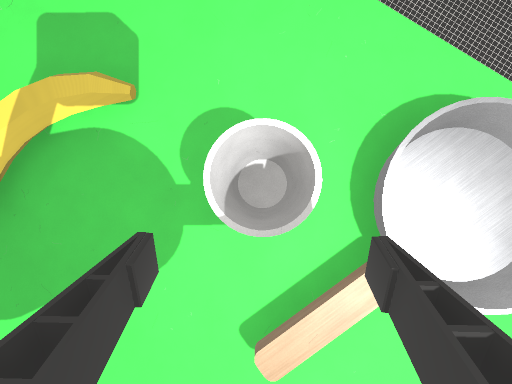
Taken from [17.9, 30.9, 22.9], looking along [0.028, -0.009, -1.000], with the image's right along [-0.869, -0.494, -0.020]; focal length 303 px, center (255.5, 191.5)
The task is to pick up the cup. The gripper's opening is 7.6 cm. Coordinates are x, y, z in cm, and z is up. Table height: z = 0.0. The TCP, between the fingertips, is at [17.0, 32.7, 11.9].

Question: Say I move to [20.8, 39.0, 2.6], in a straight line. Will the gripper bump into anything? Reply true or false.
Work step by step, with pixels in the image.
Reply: Path of the gripper's tip: [261, 254] to [165, 282]
Height above the table: 11.9 cm to 2.6 cm
Nothing is in the way.
Answer: false

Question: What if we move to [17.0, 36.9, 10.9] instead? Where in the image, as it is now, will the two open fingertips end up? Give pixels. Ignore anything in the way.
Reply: [111, 342] and [305, 346]

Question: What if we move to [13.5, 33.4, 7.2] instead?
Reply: [238, 281] and [387, 284]

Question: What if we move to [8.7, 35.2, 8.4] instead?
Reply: [307, 373] and [471, 377]

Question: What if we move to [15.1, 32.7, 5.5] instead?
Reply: [223, 248] and [357, 251]

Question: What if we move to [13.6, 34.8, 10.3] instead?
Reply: [215, 332] and [402, 336]

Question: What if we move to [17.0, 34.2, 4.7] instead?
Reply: [185, 253] and [312, 255]

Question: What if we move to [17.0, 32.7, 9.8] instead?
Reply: [173, 243] and [350, 246]
